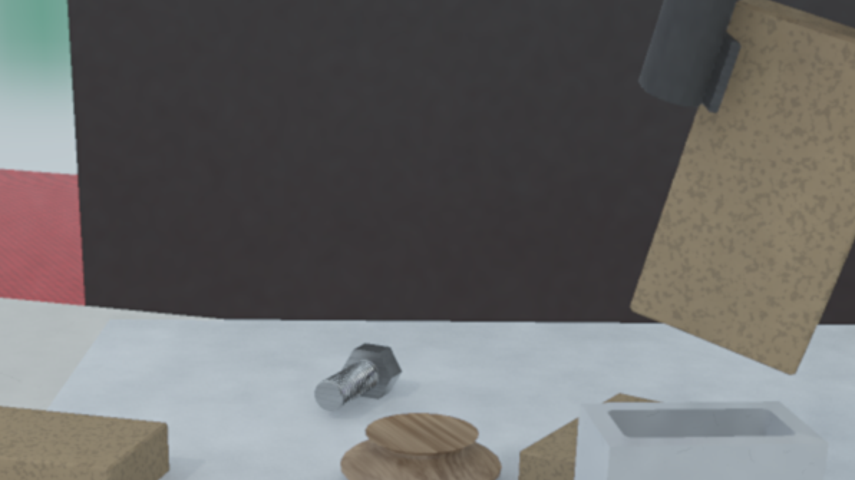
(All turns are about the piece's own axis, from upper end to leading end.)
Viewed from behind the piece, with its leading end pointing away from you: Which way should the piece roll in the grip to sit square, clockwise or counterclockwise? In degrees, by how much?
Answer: counterclockwise, 30 deg
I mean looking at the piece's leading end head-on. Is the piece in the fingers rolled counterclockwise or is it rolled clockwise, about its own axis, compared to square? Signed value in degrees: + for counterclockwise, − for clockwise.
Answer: 30
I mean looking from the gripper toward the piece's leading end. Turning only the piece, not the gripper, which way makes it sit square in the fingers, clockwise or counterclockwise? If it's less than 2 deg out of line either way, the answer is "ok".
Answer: counterclockwise
